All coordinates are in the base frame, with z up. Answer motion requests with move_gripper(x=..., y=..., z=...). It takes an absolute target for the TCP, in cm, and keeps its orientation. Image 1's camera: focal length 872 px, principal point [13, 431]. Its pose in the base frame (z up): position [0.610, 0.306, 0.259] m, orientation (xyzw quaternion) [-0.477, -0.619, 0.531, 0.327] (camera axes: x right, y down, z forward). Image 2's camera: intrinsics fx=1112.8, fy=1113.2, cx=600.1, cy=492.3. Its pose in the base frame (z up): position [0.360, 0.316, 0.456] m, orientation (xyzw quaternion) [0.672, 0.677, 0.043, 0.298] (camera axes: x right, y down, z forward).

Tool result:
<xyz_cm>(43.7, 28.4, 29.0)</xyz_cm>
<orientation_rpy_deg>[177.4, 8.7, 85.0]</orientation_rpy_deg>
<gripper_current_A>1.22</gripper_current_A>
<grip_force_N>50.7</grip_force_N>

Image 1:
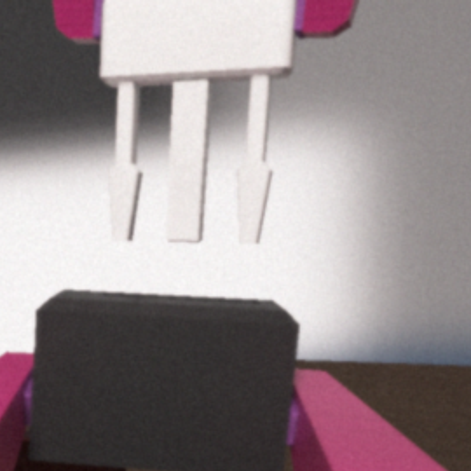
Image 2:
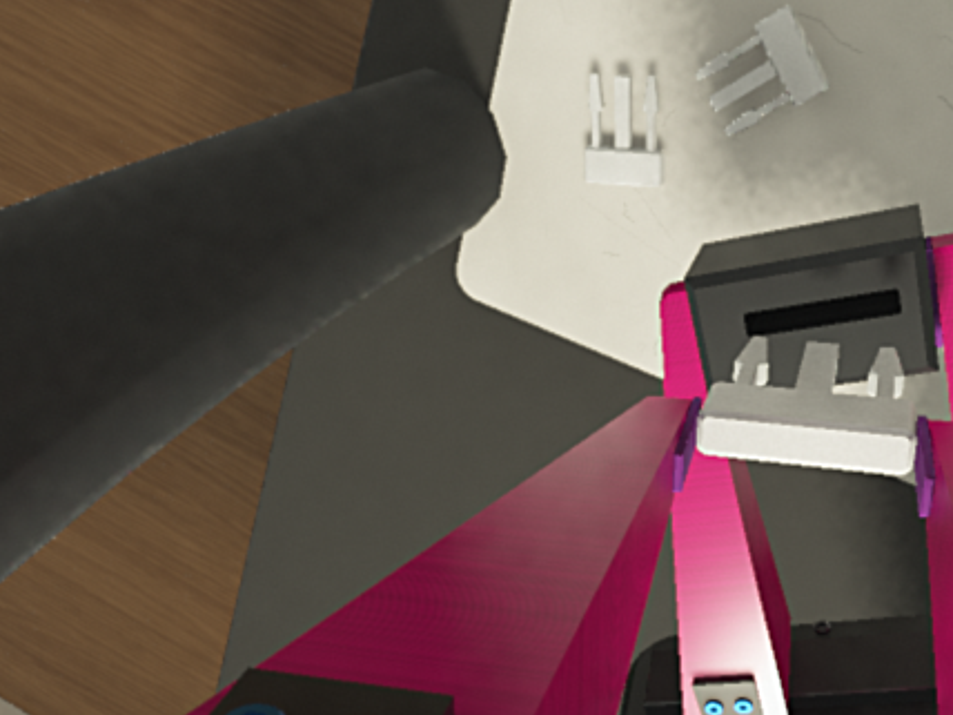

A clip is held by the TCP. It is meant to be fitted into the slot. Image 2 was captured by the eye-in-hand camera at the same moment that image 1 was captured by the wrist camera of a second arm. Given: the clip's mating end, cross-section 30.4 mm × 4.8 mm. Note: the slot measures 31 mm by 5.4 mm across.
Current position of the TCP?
(43.7, 28.4, 29.0)
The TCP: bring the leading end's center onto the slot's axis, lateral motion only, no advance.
move_gripper(x=43.2, y=28.3, z=29.0)
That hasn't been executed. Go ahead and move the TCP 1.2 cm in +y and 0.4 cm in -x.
move_gripper(x=43.3, y=29.6, z=29.0)
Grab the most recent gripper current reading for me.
1.22 A
